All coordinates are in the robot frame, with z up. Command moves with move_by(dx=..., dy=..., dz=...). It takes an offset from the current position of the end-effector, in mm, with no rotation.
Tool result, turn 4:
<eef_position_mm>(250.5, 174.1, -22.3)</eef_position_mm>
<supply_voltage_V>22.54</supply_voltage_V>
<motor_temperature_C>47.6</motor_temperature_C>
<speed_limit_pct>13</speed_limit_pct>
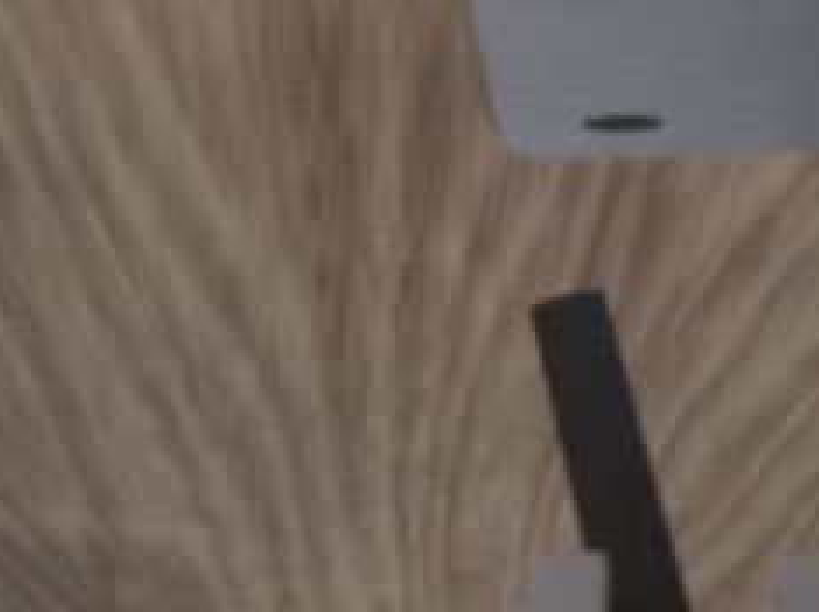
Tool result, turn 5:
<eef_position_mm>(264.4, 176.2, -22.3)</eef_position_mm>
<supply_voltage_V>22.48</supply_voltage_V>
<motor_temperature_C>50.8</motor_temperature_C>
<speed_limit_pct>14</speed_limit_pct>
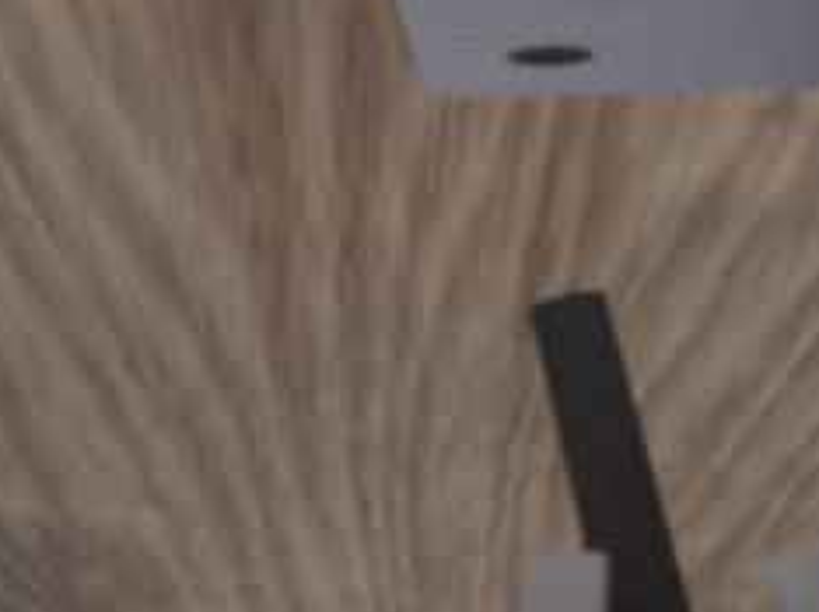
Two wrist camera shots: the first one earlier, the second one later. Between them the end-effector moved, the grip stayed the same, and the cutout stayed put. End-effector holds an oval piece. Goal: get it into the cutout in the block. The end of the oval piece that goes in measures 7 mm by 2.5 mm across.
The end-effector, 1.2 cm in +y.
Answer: move_by(dx=0.0, dy=12.0, dz=0.0)

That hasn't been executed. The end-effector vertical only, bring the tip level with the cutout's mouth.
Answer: move_by(dx=0.0, dy=0.0, dz=-18.9)

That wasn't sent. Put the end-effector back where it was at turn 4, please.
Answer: move_by(dx=-13.9, dy=-2.1, dz=0.0)
